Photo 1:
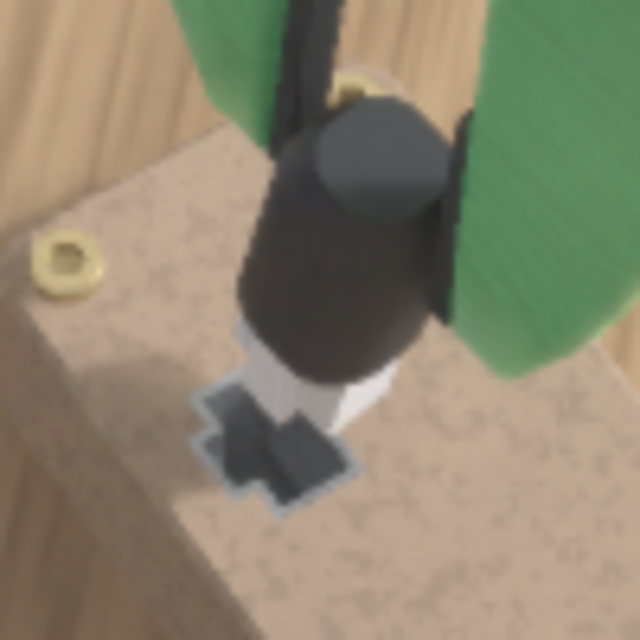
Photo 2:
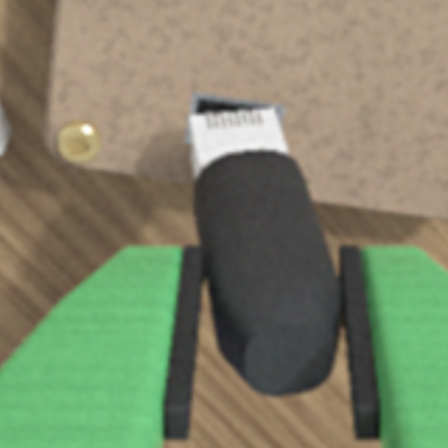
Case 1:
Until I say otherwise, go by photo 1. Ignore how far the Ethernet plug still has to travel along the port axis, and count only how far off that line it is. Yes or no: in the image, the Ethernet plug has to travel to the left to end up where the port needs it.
Yes
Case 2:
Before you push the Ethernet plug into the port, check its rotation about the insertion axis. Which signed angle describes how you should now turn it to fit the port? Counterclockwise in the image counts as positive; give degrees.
-9°
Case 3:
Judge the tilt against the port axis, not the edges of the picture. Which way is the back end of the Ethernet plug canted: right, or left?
It's canted right.
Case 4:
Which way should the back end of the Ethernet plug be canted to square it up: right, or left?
It should be canted left.
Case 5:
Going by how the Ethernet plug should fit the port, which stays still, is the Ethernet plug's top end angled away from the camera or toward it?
The top end is angled 8 degrees toward the camera.
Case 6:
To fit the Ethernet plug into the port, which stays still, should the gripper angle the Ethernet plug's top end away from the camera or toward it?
Angle the top end 8 degrees away from the camera.
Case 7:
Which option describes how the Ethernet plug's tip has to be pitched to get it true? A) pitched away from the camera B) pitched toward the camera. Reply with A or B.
B
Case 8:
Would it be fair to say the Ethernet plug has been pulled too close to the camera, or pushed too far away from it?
pushed
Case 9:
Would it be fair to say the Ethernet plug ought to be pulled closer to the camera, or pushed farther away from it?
pulled
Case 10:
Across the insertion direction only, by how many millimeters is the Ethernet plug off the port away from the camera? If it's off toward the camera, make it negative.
+2.4 mm
